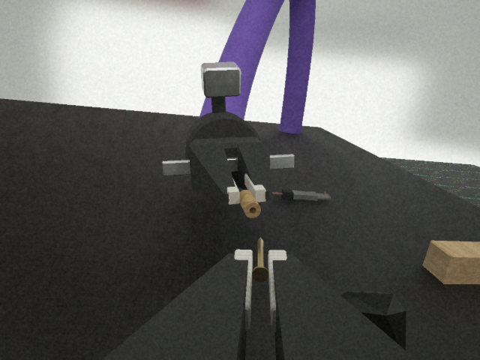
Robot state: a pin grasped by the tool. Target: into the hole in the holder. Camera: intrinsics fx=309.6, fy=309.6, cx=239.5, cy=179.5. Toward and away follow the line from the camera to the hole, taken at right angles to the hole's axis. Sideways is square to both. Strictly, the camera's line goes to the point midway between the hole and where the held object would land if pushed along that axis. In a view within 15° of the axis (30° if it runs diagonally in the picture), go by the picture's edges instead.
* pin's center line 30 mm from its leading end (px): x=260, y=274
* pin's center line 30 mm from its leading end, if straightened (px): x=279, y=275
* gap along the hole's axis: 27 mm
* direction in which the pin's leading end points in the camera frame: [0.06, -0.27, 0.96]
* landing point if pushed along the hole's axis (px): x=248, y=214

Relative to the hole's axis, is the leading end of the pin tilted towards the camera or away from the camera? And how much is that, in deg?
away, 8 degrees

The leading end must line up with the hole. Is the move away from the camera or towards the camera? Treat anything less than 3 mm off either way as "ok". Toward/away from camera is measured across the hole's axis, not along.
ok

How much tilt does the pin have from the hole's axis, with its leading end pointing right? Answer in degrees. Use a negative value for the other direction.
12

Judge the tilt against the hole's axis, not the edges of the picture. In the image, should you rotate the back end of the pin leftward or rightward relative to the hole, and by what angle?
Rightward, 12°
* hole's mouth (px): x=252, y=210
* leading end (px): x=260, y=237
